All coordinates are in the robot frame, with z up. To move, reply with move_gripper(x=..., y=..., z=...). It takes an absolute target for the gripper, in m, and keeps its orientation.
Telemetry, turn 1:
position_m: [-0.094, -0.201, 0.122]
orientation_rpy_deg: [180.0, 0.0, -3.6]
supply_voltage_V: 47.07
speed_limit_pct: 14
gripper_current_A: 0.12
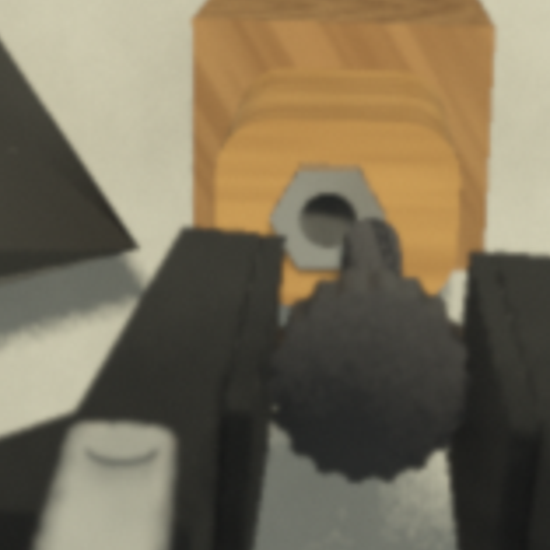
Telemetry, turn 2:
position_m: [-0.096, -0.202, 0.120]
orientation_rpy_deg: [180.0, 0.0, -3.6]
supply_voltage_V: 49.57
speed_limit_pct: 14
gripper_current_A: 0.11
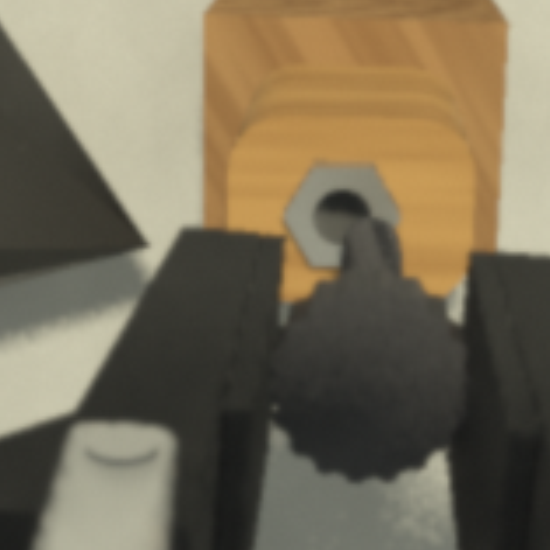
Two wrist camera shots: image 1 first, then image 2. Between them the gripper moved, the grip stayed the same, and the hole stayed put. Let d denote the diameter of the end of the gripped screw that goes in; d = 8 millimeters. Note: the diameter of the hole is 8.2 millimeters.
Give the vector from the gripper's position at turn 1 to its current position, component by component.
[-0.002, -0.001, -0.002]
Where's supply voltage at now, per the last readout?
49.57 V
